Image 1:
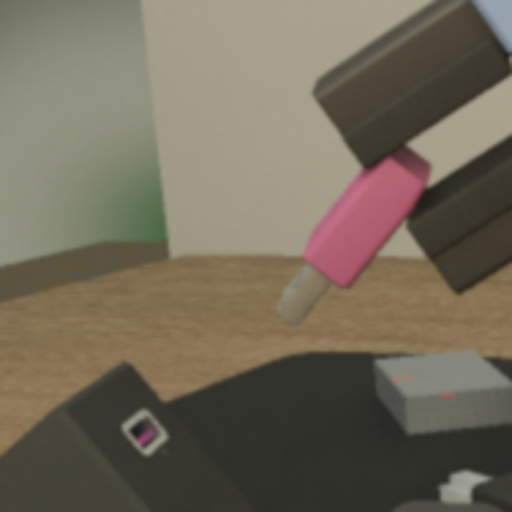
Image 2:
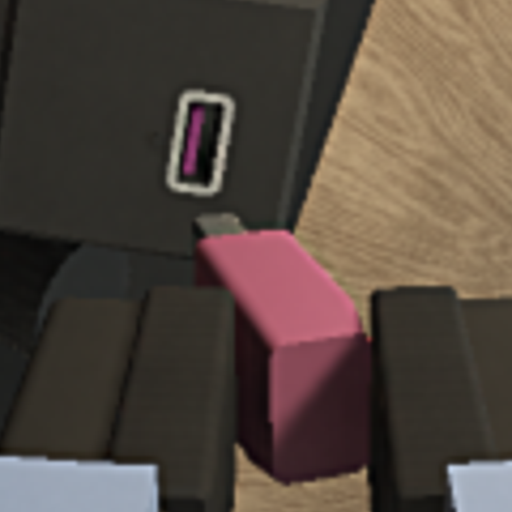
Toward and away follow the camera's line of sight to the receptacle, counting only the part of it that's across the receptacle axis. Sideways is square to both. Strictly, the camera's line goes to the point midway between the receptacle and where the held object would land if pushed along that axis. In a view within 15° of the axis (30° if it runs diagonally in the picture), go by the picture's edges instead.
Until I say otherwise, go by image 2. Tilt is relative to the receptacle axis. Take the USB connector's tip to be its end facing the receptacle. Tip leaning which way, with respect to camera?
Away from the camera.
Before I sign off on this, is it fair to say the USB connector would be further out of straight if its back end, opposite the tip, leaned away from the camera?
No
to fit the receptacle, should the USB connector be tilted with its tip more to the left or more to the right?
right
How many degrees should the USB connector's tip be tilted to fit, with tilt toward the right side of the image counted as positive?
12°
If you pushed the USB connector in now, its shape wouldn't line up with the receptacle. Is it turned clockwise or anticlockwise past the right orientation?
It's turned anticlockwise past it.
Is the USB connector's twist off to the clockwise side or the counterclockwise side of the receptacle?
counterclockwise
